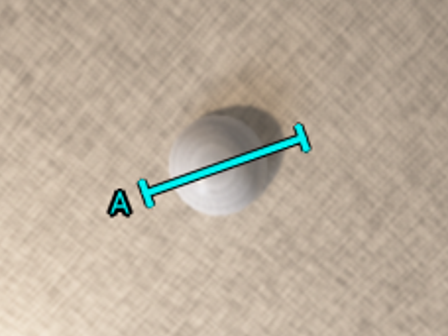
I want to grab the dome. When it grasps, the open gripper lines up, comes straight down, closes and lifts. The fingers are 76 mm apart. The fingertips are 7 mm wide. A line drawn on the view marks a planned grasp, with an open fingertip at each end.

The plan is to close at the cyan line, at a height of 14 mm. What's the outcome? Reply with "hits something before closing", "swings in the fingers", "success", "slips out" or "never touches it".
slips out
